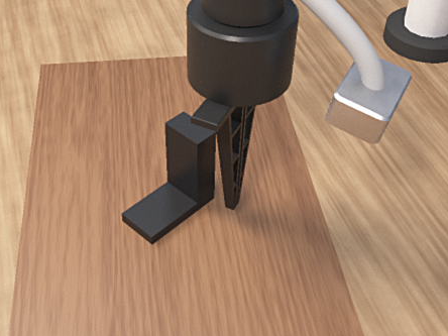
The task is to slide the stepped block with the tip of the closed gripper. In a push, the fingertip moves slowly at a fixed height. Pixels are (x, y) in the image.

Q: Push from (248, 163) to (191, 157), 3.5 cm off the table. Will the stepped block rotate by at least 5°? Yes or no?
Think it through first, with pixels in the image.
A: In the image, it goes mostly left.
The center of mass is at (183, 174). Projected to the push's height, it's at (183, 169).
The push's line passes above the center of mass.
Pushing left, above the center of mass, turns it counterclockwise.
Answer: Yes
